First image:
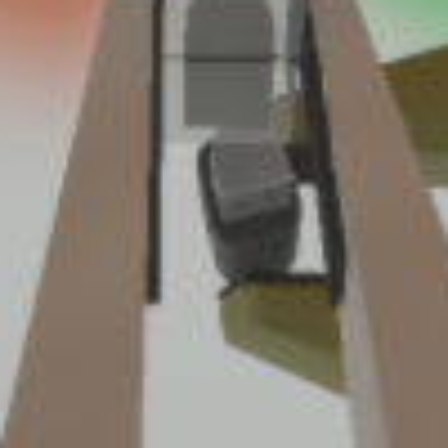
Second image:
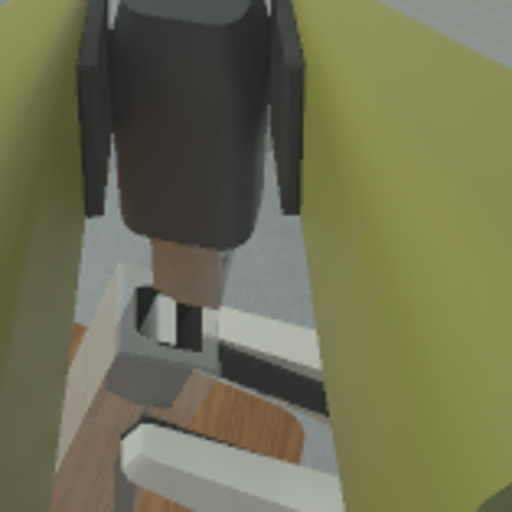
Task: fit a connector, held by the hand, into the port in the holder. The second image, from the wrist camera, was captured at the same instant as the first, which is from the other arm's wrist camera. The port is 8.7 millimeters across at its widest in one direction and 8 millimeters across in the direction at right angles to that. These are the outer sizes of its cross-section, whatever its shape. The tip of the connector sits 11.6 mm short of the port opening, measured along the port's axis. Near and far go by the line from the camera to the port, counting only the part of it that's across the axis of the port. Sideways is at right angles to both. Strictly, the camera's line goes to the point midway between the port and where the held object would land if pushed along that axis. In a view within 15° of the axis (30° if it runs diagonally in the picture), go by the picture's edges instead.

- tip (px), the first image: [248, 154]
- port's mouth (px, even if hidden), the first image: [224, 96]
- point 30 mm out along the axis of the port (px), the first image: [214, 256]
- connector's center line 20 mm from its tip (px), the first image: [248, 200]
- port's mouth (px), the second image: [168, 315]
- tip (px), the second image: [193, 273]
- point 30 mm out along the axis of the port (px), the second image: [264, 137]
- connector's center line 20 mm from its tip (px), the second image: [191, 149]
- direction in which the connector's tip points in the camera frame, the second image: [0.01, 0.71, 0.71]
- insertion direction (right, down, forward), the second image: [-0.32, 0.72, 0.62]
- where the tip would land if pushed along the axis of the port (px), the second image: [160, 335]
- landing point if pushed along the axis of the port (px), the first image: [253, 87]

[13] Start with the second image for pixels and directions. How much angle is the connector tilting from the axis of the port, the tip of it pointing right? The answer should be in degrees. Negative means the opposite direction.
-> 16

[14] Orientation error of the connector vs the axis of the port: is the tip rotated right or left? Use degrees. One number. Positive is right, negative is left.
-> 16

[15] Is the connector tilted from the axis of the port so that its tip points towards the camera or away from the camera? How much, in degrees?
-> 11° away

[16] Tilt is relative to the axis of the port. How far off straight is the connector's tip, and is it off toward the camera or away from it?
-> 11°, away from the camera

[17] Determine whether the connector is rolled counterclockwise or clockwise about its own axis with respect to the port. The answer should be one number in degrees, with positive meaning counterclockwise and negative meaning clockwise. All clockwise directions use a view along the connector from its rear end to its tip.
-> -14

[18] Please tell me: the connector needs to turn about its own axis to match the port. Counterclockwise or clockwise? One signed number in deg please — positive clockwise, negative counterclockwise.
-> -14

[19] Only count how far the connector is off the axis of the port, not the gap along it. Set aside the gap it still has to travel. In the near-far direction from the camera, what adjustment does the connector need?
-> Move it farther from the camera.

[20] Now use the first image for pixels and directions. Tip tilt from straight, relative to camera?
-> 20° toward the camera.

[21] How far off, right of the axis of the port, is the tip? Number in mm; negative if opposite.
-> 2.9

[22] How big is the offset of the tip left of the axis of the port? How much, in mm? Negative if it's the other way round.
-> -2.9
